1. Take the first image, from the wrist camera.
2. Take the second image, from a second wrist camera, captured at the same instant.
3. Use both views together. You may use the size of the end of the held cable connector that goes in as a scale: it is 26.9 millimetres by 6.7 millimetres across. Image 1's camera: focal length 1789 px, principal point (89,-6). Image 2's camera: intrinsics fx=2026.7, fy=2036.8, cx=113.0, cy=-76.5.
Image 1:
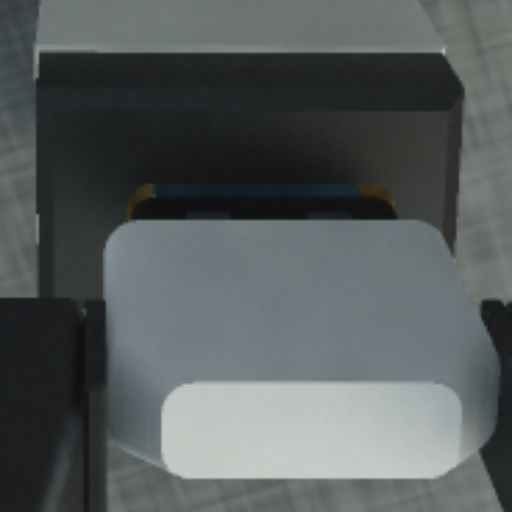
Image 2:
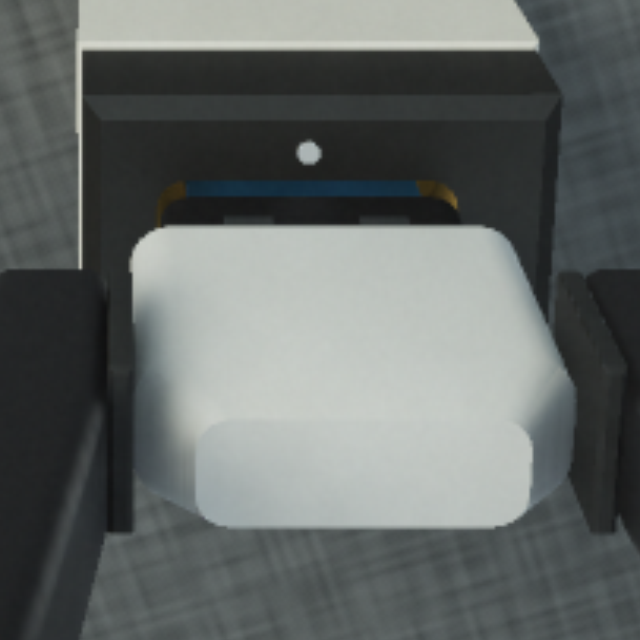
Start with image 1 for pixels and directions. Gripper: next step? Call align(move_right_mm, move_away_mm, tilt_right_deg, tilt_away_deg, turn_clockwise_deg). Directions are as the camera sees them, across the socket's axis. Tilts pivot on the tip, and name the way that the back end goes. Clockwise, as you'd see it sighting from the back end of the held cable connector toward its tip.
align(0.0, 0.0, 0, 0, 0)
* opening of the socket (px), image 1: (260,216)
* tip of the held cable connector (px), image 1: (263,226)
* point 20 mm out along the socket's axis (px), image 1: (279,301)
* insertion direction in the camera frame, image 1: [0.00, -0.27, 0.96]
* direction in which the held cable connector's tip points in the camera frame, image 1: [0.00, -0.27, 0.96]
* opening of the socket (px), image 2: (306,217)
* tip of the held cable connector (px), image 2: (309,230)
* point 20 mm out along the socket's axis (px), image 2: (330,320)
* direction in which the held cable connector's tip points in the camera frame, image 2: [0.00, -0.27, 0.96]
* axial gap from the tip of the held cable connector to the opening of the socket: 2.7 mm
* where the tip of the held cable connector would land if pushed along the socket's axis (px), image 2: (306,218)
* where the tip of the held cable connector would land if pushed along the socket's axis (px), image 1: (260,216)
